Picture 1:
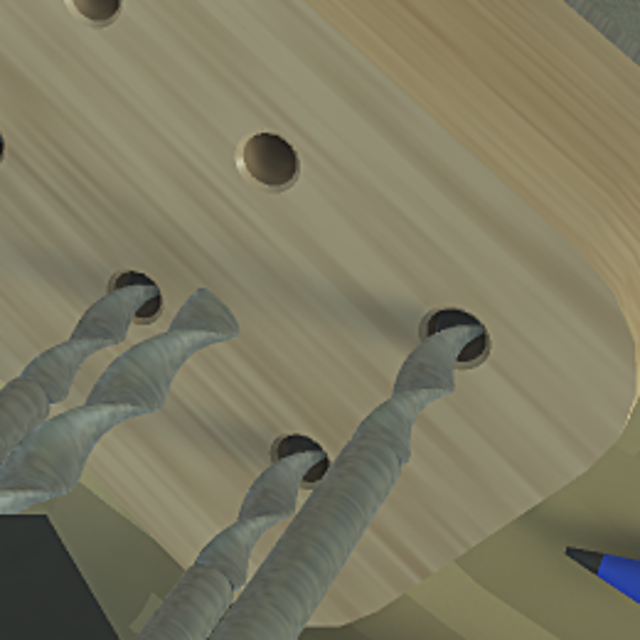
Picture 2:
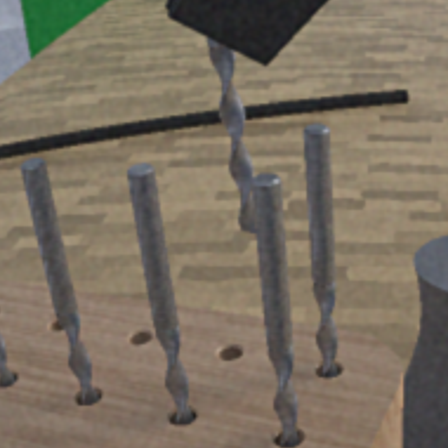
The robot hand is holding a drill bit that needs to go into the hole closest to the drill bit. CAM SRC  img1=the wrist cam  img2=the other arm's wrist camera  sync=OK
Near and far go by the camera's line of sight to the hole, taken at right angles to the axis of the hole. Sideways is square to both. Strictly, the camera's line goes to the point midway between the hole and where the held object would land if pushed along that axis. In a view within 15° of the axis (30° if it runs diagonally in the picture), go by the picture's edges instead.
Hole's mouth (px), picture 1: [267, 161]
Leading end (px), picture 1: [218, 312]
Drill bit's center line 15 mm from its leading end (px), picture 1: [90, 426]
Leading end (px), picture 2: [251, 230]
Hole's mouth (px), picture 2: [229, 352]
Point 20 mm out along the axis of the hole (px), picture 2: [217, 251]
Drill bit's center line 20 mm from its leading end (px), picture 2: [232, 115]
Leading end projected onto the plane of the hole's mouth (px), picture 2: [263, 344]
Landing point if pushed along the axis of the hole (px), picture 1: [346, 175]
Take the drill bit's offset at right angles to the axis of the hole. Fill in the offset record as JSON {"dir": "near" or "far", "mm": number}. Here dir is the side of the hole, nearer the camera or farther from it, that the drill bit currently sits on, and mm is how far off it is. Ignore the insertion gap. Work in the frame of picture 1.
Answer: {"dir": "near", "mm": 4}
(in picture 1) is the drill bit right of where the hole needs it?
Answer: yes
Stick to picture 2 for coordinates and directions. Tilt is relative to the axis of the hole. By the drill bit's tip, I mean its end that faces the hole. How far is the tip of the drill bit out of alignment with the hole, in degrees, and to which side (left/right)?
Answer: 4 degrees, right
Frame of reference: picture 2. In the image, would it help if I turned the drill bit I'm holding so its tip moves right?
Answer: No
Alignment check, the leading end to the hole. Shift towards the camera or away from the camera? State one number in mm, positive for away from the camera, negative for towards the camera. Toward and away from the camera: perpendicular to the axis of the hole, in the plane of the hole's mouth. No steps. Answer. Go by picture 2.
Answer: -1
